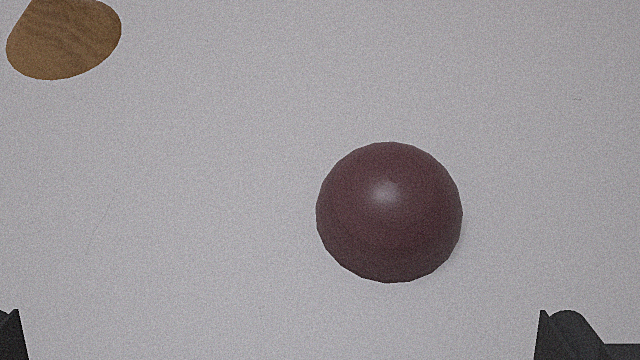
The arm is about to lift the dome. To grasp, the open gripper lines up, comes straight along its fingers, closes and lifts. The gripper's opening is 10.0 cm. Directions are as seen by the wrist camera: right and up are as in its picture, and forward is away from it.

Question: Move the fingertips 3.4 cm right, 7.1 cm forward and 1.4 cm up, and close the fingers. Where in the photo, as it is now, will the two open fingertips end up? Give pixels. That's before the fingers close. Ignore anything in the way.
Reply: (247, 230) and (556, 230)

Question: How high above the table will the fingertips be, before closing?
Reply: 2.5 cm

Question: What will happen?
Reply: The fingers miss it, and close on air.

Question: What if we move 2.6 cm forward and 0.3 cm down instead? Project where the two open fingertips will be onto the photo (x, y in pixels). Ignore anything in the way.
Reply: (81, 319) and (493, 320)

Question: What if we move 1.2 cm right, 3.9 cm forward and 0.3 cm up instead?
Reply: (146, 283) and (523, 284)
